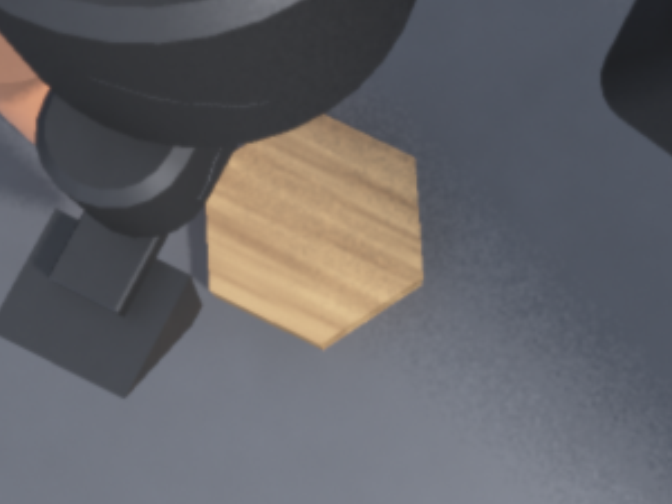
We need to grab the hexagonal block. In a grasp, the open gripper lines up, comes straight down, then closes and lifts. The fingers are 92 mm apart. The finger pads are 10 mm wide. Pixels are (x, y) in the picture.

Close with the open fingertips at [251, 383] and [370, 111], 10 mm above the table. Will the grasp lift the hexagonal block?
Yes
